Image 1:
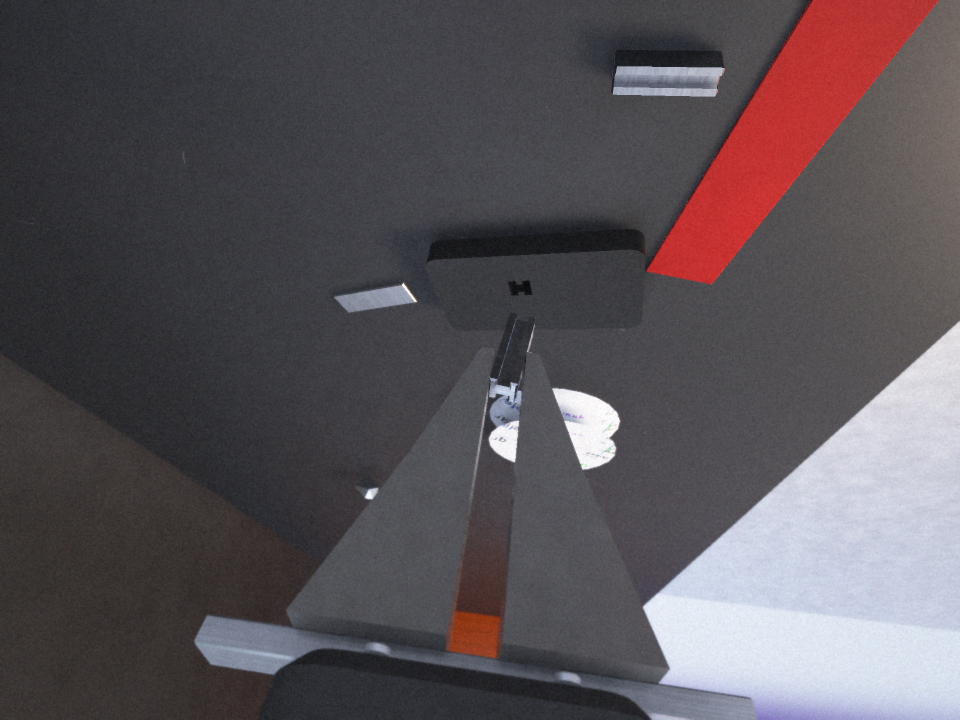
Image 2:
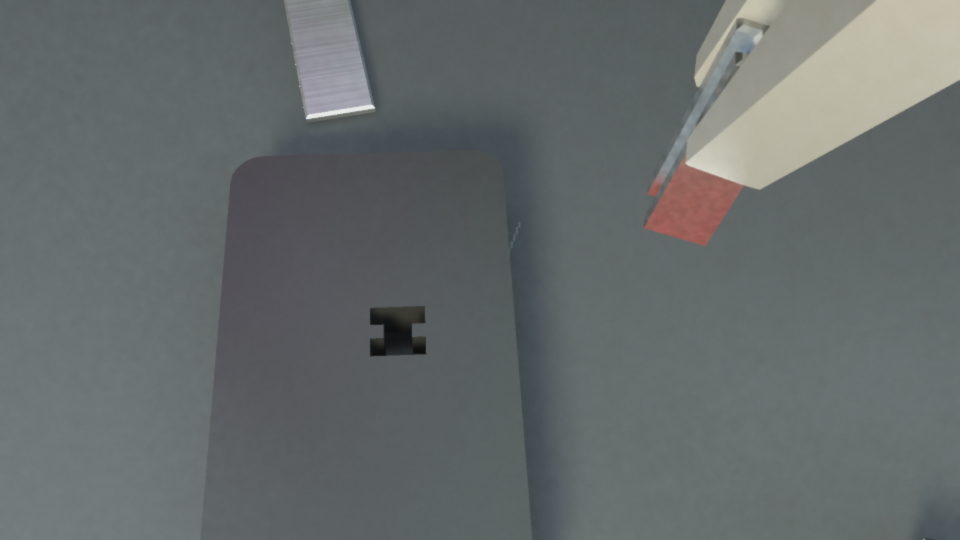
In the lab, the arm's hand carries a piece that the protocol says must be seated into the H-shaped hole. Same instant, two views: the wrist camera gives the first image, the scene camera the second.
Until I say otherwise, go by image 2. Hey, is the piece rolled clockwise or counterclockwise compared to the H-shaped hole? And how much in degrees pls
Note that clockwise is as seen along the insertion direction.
Clockwise, 13 degrees

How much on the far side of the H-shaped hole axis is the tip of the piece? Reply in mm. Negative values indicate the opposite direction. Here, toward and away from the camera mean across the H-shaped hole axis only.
-6

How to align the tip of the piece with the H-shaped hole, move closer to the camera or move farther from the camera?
Farther

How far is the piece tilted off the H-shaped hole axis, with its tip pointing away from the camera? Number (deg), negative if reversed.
-6

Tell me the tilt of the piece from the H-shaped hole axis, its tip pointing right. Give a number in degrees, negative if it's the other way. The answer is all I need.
-12

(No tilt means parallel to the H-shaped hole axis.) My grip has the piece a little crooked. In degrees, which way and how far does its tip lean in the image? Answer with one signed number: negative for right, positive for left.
12°
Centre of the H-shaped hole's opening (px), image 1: [520, 288]
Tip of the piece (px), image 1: [521, 323]
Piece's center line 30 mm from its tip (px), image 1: [503, 386]
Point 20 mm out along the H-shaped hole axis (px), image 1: [515, 322]
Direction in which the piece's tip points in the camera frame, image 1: [0.24, -0.71, 0.66]
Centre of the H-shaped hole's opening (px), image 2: [397, 330]
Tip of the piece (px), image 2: [674, 216]
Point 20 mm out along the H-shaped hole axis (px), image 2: [392, 273]
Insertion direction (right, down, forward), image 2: [-0.02, 0.53, 0.84]
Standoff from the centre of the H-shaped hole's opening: 52 mm
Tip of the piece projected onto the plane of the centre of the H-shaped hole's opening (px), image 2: [627, 379]
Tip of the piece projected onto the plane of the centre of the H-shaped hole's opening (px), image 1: [533, 220]

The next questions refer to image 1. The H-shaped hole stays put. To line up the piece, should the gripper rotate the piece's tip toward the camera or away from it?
Rotate the tip 11° toward the camera.
